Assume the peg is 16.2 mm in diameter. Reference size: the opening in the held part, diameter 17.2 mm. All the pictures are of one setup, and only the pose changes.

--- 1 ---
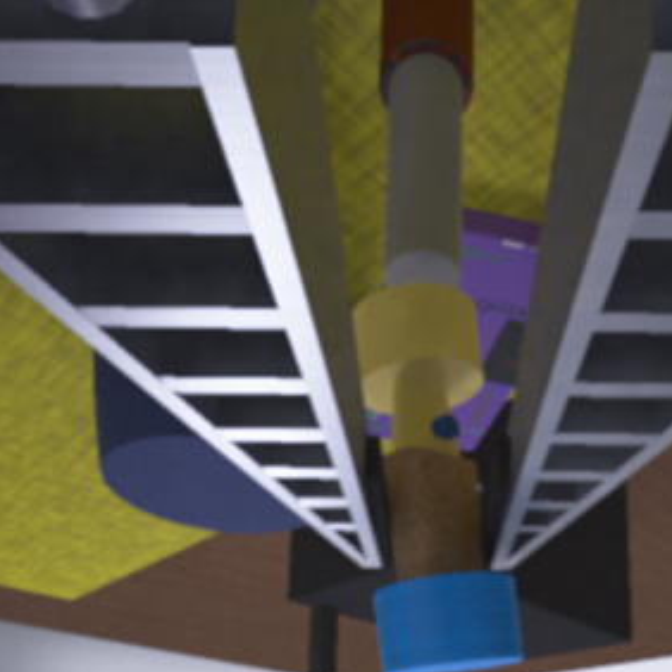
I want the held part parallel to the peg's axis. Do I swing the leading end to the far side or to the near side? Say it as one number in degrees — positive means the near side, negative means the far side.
-7.6
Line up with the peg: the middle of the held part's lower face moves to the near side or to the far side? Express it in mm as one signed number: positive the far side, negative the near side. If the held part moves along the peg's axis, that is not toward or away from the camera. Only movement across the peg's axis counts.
4
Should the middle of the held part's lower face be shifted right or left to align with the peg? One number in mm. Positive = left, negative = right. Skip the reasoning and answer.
-2
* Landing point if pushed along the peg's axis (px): (412,263)

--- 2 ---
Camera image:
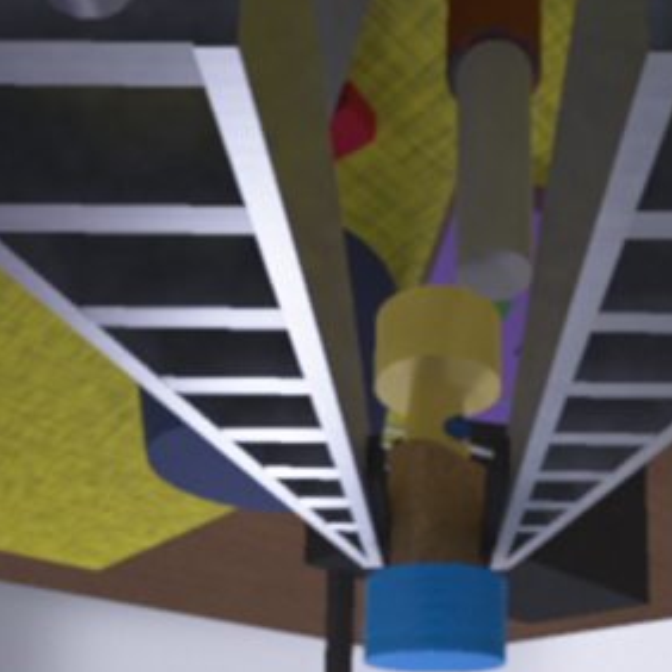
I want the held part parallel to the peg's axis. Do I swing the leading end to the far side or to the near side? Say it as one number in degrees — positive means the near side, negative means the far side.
0.0
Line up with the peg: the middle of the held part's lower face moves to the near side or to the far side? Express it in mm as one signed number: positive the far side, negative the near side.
1
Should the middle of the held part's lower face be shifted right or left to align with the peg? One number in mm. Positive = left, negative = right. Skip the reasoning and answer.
-11
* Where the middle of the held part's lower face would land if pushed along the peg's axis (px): (439,273)

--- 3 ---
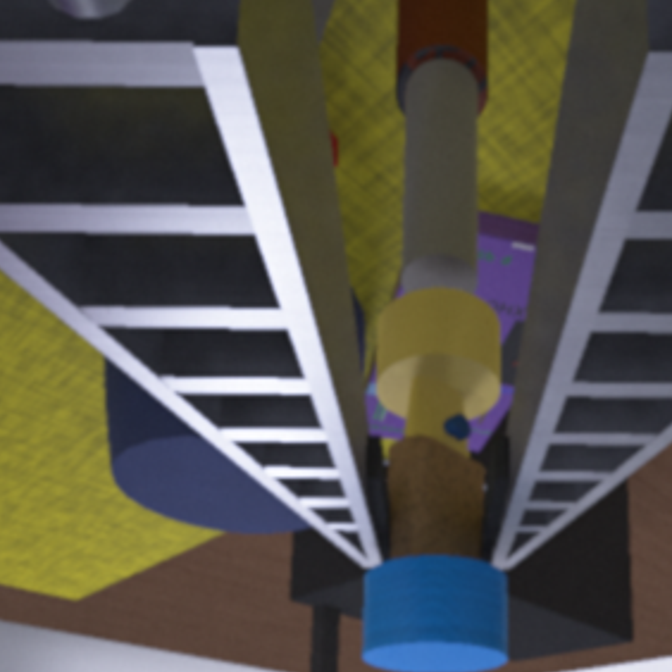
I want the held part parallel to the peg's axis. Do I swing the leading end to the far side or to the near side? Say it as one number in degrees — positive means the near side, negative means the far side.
0.0
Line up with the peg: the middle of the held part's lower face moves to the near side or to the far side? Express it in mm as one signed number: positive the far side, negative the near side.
0
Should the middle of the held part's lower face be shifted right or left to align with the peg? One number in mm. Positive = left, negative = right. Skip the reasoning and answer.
0
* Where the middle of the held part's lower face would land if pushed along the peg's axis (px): (439,282)

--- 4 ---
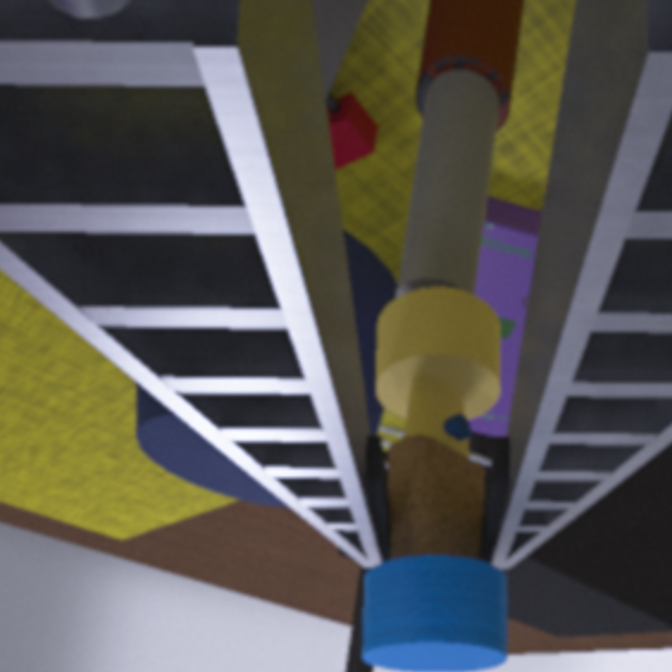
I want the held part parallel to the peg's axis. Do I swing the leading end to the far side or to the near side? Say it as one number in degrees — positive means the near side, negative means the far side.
3.8
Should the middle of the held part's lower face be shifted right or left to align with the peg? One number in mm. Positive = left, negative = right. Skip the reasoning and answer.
2
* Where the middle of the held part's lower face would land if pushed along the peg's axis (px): (442,305)

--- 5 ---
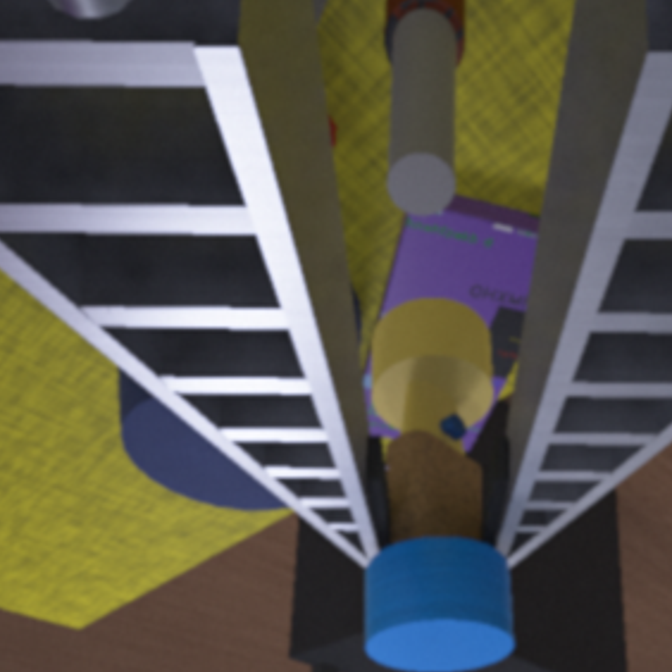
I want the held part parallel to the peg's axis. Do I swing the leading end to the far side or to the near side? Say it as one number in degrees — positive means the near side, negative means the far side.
1.2
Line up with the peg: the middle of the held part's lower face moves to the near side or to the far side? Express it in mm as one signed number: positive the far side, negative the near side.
3
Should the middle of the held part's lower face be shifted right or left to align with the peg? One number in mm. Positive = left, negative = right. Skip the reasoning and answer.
3
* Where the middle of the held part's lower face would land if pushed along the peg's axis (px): (433,174)

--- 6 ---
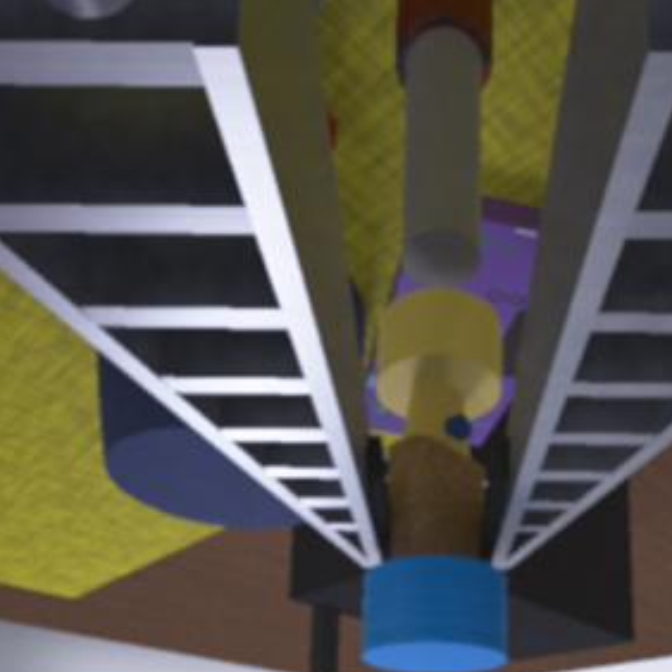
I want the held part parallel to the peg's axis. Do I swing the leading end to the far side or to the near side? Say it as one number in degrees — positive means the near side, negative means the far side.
0.0
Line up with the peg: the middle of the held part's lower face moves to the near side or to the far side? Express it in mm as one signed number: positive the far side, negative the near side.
-7
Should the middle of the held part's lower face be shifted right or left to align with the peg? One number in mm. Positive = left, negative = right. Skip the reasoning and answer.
0
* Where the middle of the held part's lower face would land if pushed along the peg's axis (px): (440,283)

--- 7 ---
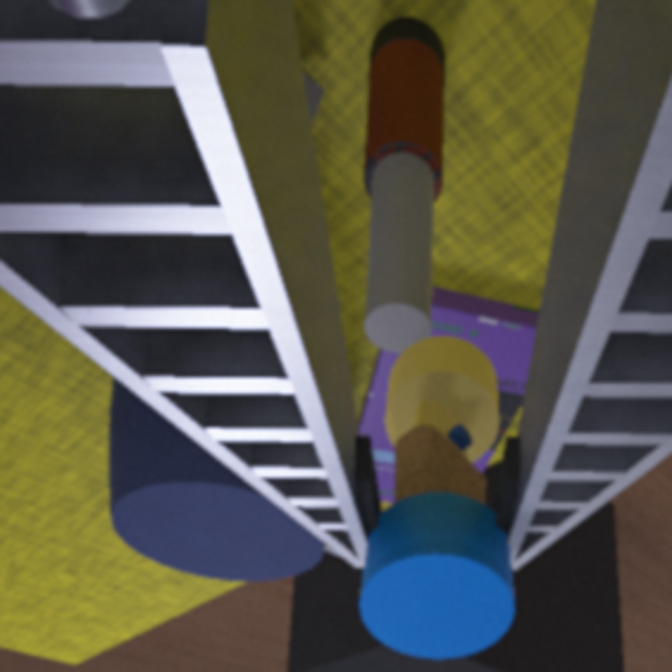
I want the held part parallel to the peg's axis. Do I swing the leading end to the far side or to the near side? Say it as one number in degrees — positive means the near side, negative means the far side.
19.4
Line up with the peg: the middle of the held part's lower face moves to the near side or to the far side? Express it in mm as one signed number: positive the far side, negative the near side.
2
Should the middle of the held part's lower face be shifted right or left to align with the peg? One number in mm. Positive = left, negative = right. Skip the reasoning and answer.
11
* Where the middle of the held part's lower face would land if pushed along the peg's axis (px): (443,326)

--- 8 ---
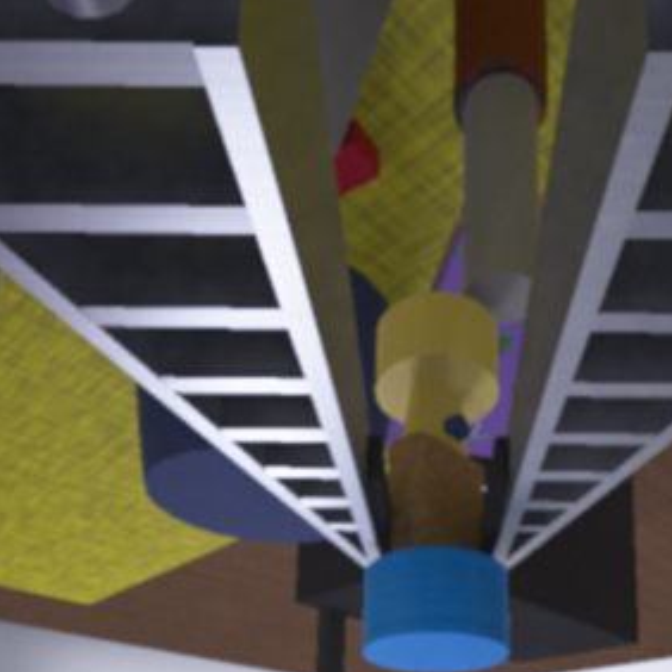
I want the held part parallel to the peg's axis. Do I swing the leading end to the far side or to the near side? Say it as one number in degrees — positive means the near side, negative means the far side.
3.4
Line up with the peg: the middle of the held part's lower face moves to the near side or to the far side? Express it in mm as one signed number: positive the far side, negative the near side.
-3
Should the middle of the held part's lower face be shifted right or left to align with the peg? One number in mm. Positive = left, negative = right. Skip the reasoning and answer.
-13
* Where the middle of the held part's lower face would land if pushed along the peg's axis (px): (437,310)
